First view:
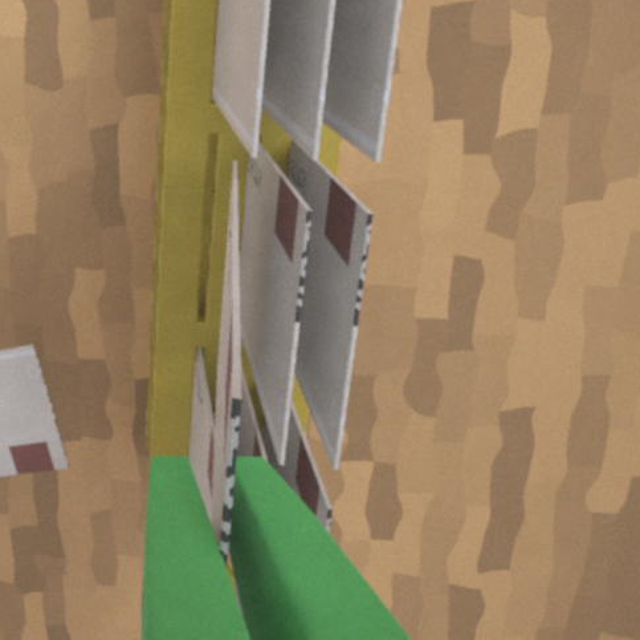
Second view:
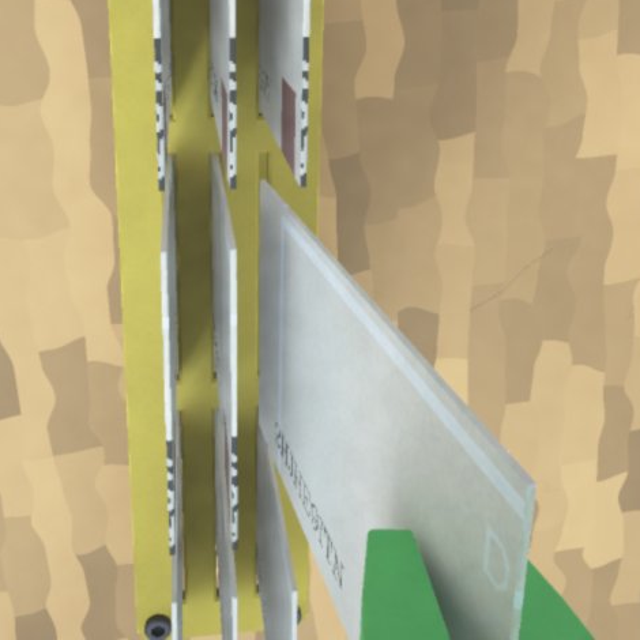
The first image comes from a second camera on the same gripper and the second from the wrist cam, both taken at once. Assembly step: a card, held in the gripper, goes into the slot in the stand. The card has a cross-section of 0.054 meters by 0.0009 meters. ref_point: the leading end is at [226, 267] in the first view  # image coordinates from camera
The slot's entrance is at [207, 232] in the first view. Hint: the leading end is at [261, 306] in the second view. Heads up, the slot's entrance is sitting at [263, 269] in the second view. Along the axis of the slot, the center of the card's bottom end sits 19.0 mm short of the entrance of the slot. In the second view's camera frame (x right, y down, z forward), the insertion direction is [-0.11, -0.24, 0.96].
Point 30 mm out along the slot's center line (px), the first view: [223, 286]
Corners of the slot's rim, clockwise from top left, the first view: [210, 135], [218, 135], [205, 323], [197, 322]
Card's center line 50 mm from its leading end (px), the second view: [354, 472]
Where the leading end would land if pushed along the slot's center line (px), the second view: [252, 267]
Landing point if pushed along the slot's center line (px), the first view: [216, 235]

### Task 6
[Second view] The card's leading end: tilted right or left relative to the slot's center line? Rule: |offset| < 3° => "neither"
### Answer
Left

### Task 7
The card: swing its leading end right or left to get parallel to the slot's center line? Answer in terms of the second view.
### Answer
Right

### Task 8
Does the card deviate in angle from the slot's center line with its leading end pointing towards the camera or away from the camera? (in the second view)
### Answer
Towards

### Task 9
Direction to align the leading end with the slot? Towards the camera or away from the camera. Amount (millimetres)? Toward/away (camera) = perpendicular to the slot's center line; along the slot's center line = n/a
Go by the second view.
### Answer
Away, 1 mm

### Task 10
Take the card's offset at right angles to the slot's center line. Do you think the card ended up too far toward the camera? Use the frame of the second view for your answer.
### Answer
Yes

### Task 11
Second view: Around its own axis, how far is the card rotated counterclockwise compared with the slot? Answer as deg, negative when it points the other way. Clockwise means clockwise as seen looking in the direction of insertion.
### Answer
0

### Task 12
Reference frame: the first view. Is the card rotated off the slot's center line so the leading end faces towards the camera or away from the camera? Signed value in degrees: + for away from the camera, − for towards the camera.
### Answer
3

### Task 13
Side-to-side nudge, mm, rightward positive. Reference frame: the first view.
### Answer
-2 mm
